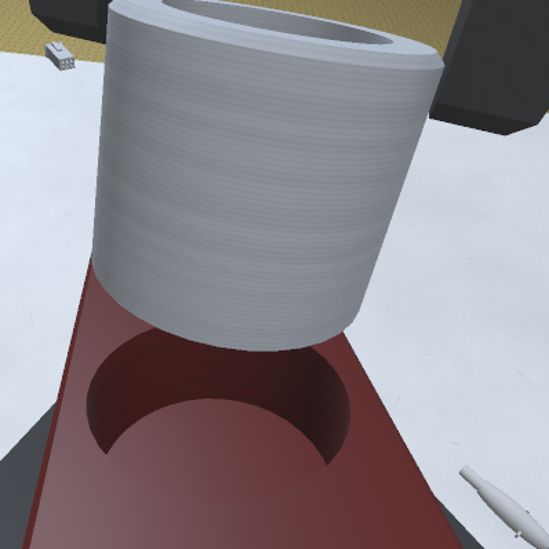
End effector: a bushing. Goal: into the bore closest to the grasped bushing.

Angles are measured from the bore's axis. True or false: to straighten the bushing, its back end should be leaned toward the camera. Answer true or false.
false
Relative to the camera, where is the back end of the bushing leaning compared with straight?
Toward the camera
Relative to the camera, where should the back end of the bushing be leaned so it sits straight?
Away from the camera
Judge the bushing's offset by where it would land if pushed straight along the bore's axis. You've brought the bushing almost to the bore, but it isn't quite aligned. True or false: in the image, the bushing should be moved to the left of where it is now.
True
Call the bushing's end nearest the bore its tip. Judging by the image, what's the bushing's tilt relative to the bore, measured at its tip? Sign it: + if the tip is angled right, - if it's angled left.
-8.2°
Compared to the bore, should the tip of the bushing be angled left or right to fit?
Right.
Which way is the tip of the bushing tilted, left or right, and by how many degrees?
Left, 8.2 degrees
